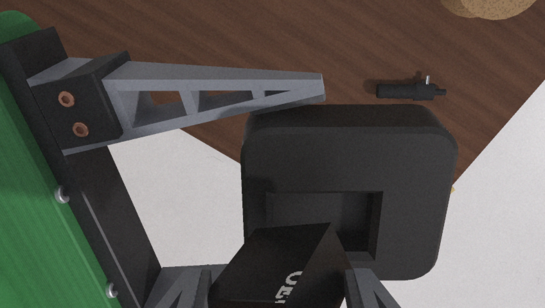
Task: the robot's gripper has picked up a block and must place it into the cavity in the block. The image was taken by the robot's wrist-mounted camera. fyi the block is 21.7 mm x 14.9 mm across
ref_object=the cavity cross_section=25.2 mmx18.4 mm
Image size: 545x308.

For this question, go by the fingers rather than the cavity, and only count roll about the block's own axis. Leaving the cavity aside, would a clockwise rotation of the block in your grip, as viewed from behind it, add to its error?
No

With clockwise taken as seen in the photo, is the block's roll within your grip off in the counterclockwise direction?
Yes

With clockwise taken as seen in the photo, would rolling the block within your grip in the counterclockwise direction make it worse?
Yes

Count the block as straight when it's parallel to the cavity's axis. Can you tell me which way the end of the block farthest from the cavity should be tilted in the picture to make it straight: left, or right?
Right

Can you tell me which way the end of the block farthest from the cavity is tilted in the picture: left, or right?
Left

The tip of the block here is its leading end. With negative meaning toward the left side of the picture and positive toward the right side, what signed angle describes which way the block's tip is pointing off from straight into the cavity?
+27°

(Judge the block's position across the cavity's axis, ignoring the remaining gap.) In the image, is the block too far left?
Yes

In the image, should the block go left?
No

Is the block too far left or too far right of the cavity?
left

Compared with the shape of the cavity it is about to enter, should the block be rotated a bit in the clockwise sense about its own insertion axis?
Yes

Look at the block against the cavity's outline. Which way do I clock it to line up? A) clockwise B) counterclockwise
A

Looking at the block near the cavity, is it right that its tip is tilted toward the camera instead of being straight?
Yes

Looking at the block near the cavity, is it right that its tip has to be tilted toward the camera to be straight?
No
